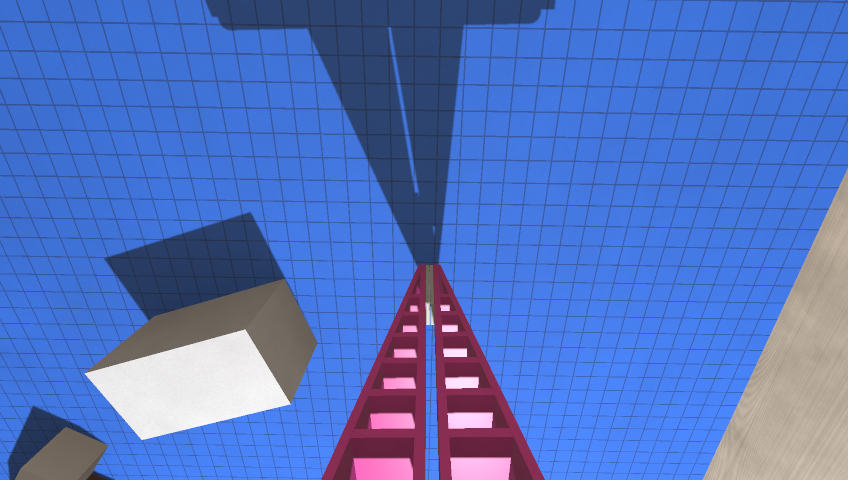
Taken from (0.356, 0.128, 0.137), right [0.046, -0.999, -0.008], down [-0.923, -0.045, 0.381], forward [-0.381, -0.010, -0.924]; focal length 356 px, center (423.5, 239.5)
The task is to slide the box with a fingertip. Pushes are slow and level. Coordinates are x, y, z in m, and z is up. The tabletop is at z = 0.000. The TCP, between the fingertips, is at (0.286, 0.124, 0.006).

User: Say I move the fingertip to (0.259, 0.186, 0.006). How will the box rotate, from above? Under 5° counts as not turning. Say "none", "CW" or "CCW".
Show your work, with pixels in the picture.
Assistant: The push goes from (429, 274) to (285, 323).
In the picture, it goes mostly left.
The center of mass is at (216, 356). Projected to the push's height, it's at (230, 337).
The push's line passes through the center of mass.
Pushing left, through the center of mass, slides it with almost no turn.
Answer: none
